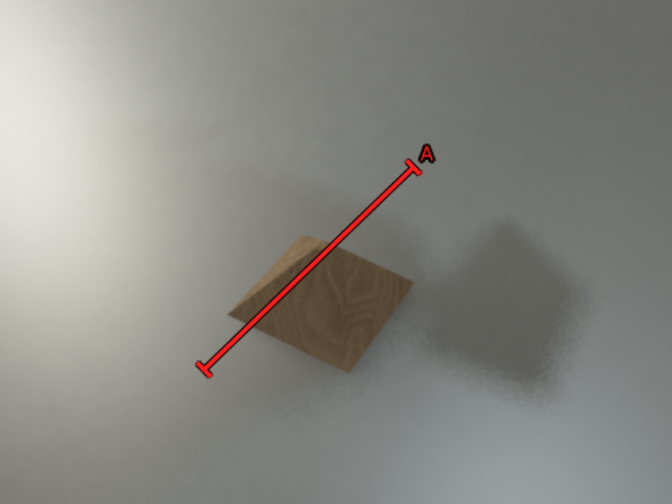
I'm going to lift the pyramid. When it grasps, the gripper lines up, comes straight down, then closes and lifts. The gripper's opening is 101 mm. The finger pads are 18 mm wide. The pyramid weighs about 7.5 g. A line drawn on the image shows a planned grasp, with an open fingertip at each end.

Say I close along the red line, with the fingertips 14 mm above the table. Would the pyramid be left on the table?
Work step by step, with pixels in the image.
Open fingertips: (204, 369) and (413, 167)
Way in: clear.
The fingers overlap it by 7 mm from their tips.
They meet a corner or a slope.
That's too steep for friction to hold.
Answer: Yes.
